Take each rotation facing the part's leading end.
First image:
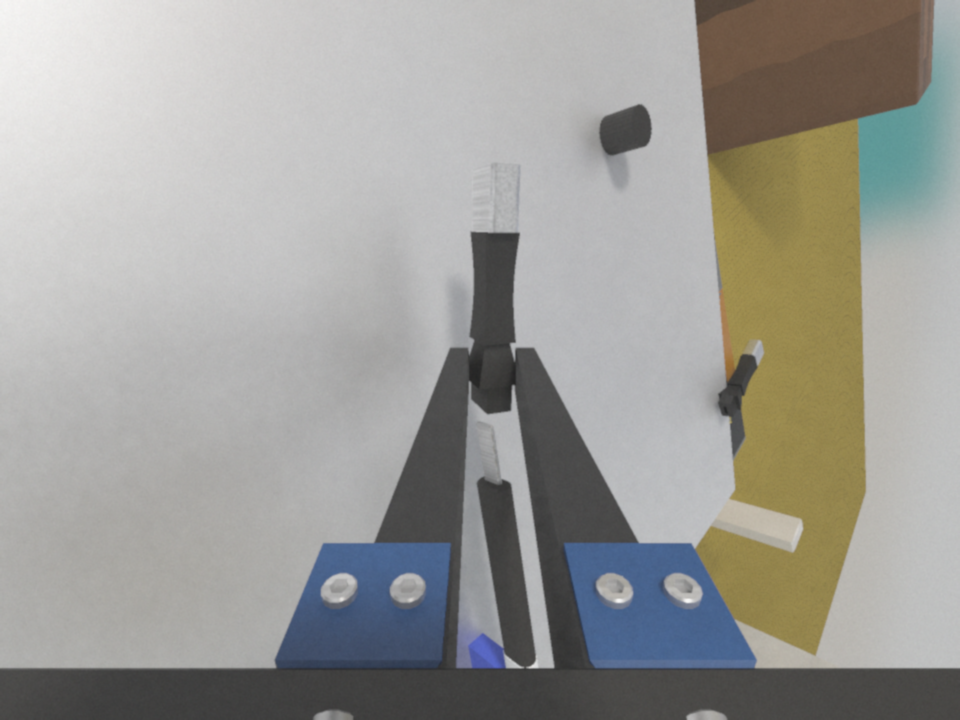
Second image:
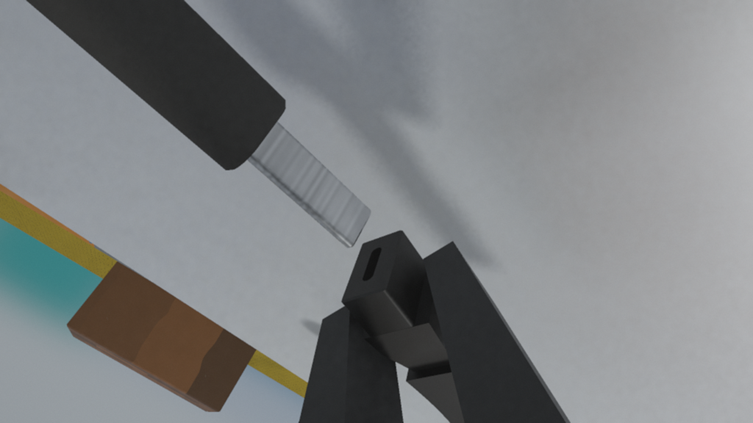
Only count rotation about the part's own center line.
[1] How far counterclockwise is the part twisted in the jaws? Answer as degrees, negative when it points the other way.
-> -22
